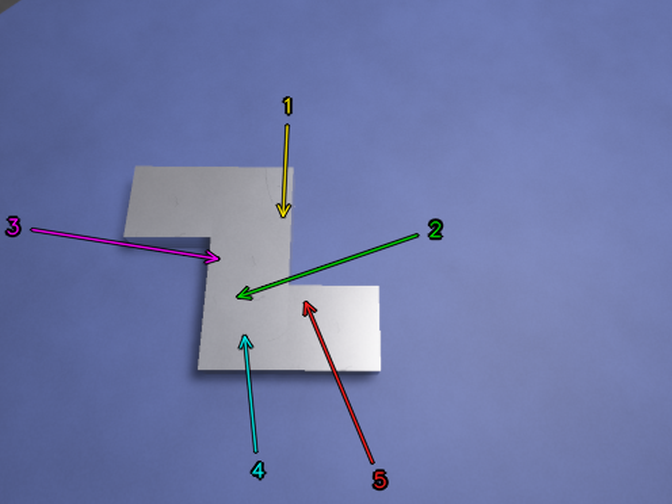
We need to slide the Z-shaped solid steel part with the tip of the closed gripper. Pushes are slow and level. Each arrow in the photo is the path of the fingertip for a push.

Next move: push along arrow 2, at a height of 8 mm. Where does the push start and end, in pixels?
From (417, 235) to (238, 296)

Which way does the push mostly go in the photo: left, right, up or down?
left

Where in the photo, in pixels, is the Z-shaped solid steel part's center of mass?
(251, 265)

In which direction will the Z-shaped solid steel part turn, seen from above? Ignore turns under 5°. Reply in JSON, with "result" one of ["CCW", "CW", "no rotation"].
{"result": "CW"}
